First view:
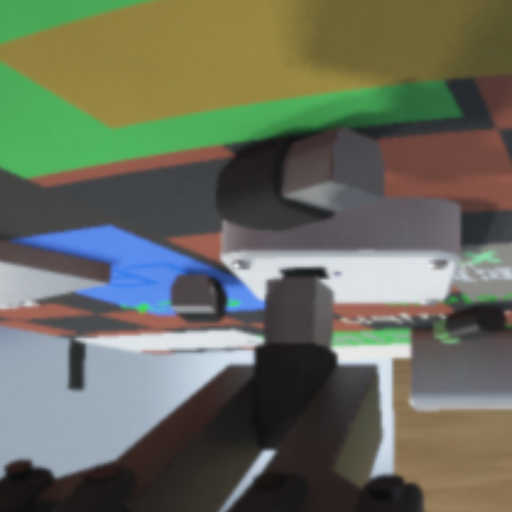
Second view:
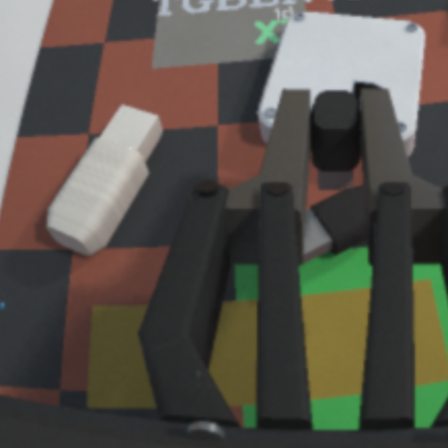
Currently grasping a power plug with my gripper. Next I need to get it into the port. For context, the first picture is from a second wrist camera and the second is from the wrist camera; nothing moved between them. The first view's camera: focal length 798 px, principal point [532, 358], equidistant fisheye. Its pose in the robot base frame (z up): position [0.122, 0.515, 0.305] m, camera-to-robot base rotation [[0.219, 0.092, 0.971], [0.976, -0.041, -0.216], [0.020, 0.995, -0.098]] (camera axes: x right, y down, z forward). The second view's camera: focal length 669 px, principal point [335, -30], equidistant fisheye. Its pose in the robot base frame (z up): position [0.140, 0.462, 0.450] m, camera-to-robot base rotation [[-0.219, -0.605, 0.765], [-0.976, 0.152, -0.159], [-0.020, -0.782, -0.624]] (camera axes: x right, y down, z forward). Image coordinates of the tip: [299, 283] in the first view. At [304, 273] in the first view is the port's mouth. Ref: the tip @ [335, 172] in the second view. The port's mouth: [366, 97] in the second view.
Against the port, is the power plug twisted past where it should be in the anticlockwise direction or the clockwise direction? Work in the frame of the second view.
anticlockwise
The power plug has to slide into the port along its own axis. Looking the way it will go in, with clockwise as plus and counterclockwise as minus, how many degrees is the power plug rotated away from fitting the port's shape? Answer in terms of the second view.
-9°
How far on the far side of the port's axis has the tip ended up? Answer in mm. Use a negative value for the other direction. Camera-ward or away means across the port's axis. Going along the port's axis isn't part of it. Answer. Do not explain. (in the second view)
-40.7
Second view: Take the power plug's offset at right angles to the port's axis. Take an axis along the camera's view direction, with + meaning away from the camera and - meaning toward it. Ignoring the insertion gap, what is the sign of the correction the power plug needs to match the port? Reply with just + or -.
+
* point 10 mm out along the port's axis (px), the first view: [303, 313]
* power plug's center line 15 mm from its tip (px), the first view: [296, 361]
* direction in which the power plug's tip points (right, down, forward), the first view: [0.00, -0.99, 0.11]
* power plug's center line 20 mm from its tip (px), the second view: [335, 134]
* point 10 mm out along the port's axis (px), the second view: [367, 78]
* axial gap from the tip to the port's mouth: 10.9 mm
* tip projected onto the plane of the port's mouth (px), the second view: [336, 191]
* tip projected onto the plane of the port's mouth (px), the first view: [301, 229]
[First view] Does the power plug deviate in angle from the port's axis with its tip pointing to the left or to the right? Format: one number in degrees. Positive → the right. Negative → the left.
+1
